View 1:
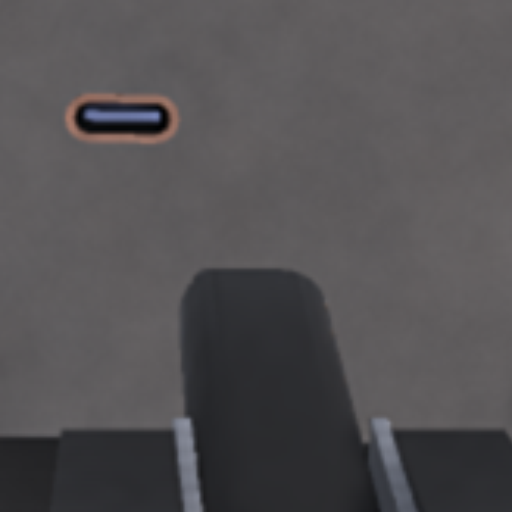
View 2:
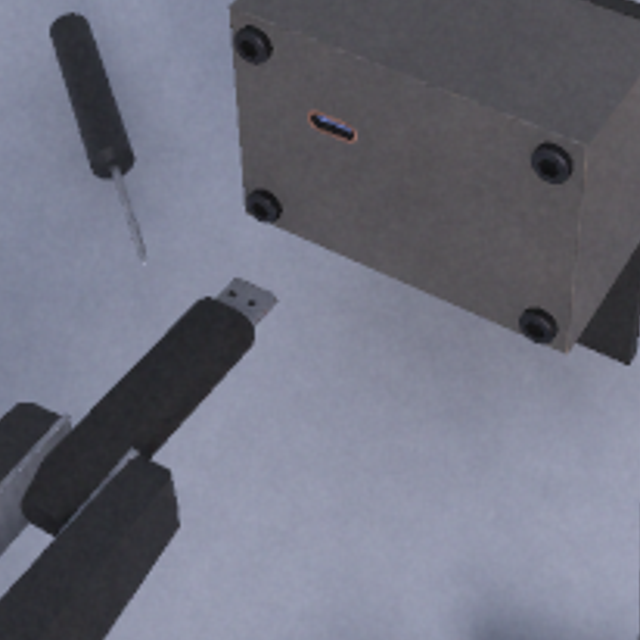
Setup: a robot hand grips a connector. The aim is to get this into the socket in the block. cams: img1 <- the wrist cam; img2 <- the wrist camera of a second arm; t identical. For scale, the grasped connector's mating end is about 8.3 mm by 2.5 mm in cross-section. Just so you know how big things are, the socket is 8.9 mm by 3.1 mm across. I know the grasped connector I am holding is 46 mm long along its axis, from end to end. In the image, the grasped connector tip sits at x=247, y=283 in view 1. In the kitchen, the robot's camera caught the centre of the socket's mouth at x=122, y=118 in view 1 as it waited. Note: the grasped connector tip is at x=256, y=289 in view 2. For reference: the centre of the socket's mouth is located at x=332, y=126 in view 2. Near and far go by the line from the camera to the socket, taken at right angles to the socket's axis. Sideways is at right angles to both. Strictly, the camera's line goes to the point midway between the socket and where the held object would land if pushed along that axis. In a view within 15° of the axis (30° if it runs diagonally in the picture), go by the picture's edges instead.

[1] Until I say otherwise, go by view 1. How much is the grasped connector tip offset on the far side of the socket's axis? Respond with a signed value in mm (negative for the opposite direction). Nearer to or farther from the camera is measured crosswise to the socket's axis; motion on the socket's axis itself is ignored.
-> 4.2
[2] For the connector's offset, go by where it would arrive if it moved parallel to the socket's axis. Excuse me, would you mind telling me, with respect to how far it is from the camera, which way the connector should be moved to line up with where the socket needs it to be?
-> Nearer the camera
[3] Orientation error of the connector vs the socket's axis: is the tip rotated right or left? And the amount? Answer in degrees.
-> 1° right
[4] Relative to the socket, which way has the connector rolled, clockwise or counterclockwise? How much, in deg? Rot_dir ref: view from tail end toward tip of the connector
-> 1° counterclockwise
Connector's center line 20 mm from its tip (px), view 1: x=264, y=391
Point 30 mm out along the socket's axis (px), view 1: x=127, y=226
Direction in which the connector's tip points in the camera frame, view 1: [0.02, -0.17, 0.98]
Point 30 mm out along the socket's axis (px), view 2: x=223, y=237
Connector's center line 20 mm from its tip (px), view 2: x=170, y=381
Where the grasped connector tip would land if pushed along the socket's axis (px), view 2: x=376, y=157
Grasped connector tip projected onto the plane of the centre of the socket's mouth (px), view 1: x=219, y=151
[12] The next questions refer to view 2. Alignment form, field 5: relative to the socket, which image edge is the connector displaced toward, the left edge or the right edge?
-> Right edge
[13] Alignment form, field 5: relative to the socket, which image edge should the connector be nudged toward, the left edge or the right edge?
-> Left edge
